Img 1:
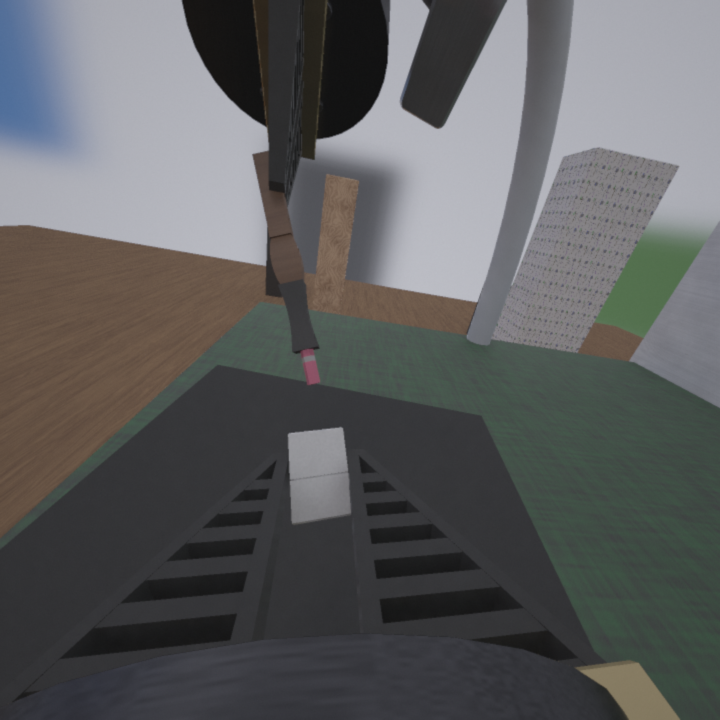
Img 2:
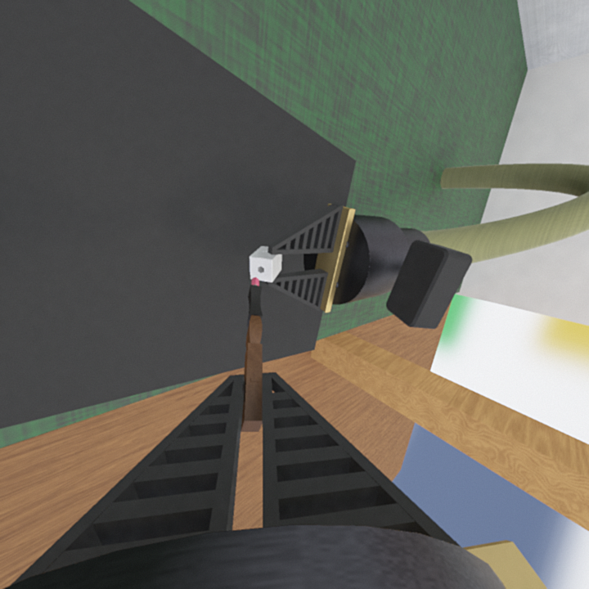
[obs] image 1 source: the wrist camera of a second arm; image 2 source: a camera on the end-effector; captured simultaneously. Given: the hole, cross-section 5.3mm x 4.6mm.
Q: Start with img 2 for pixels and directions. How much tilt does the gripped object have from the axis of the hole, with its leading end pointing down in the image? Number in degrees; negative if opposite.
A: -9.2
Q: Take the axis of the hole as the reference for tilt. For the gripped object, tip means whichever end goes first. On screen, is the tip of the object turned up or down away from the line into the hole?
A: up
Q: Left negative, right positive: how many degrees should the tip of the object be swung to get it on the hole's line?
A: 19.0°
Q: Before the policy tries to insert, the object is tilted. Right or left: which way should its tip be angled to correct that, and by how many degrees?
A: Right, 19.0 degrees
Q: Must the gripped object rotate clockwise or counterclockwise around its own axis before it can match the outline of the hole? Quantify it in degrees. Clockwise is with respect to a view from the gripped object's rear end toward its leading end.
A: Can't tell exactly from this view: probably between 2.0° clockwise and 35.0° counterclockwise. I'd look again from closer, or from another side.
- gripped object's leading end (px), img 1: x=313, y=383
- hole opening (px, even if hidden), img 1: x=315, y=435
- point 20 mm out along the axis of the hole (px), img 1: x=310, y=379
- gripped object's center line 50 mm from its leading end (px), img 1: x=284, y=246
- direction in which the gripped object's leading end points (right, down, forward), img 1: [0.22, 0.97, -0.08]
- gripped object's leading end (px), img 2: x=255, y=279
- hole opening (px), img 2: x=260, y=269
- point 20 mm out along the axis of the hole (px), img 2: x=249, y=282
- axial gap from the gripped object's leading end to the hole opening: 17.1 mm
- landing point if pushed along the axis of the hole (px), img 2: x=264, y=269
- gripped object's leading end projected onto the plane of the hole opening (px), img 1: x=318, y=433
